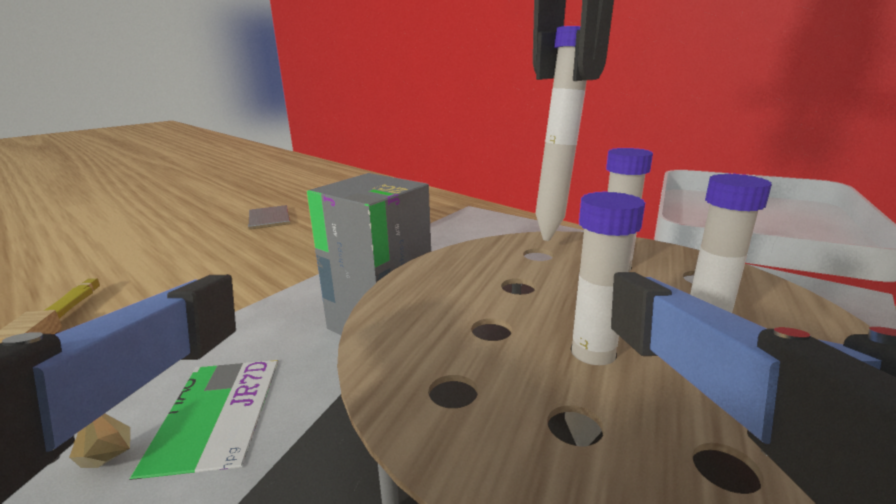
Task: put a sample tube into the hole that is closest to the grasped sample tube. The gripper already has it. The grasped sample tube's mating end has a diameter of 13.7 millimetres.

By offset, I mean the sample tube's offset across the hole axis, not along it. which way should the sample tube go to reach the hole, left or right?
left
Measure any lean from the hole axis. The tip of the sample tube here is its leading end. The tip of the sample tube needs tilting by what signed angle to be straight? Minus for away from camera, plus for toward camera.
-6°
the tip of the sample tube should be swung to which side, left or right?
right
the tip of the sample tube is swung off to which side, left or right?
left
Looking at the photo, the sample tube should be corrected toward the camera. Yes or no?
Yes
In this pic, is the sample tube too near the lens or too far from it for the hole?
Too far
